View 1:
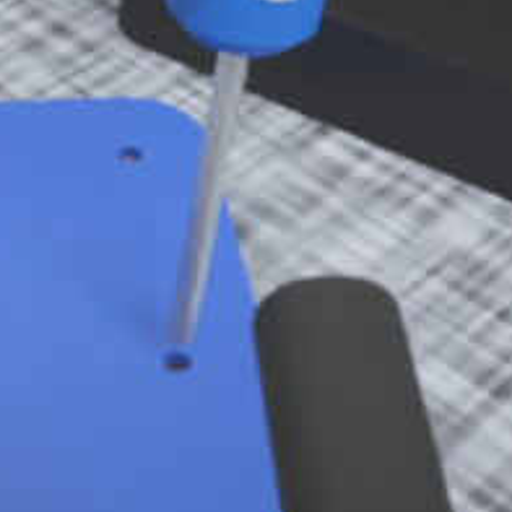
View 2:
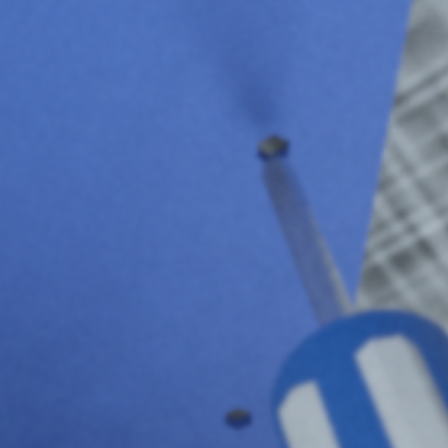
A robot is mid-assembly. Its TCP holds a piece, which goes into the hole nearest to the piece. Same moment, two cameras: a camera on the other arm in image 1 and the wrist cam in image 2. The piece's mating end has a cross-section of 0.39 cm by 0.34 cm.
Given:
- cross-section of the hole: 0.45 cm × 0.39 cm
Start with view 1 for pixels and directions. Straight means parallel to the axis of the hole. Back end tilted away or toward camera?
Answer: away

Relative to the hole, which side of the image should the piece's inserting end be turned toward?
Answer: Right
